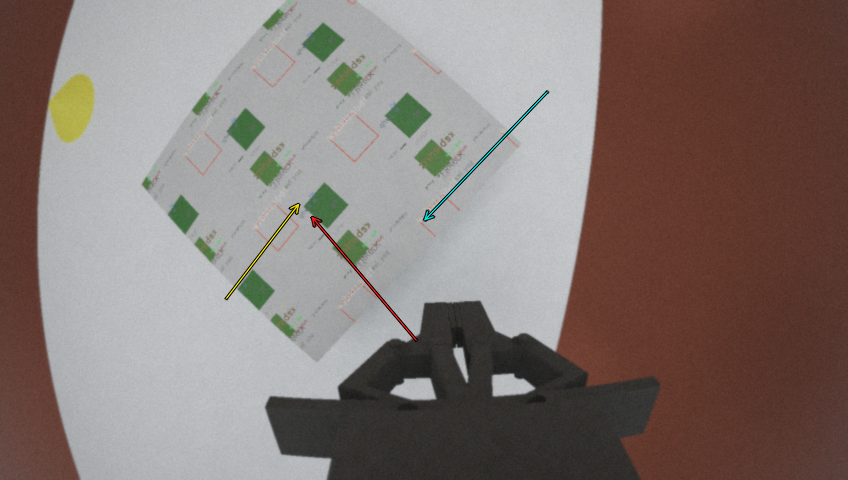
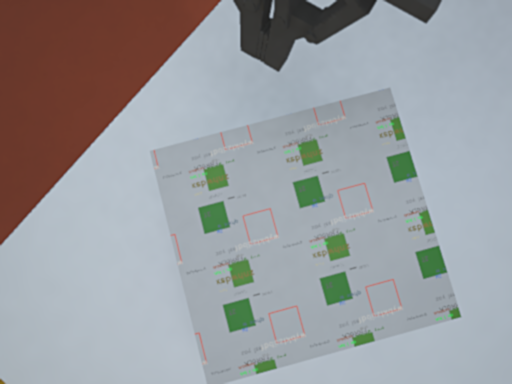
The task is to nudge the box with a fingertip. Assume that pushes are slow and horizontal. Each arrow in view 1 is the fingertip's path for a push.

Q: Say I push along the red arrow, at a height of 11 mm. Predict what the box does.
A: It slides, and turns clockwise by about 35° (seen from above).
